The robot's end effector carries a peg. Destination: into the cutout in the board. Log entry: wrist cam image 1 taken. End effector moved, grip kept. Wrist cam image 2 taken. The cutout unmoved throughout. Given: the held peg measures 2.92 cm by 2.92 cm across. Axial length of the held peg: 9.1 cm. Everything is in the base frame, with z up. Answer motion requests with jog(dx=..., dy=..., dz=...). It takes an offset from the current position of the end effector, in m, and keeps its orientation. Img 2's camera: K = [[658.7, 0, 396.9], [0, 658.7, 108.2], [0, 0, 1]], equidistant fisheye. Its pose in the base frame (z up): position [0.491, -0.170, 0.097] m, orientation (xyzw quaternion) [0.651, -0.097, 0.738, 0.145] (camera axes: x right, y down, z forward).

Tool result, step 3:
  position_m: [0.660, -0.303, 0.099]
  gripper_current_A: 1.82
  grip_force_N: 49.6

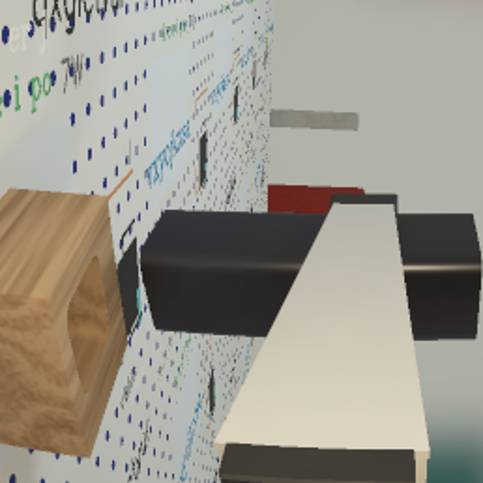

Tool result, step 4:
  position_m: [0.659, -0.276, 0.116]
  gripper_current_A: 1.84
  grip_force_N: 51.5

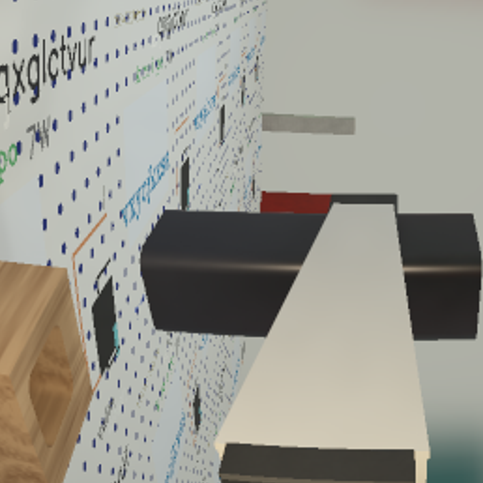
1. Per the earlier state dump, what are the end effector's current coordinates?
[0.659, -0.276, 0.116]
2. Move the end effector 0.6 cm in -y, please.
jog(dx=0.000, dy=-0.006, dz=0.000)
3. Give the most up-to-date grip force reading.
51.5 N
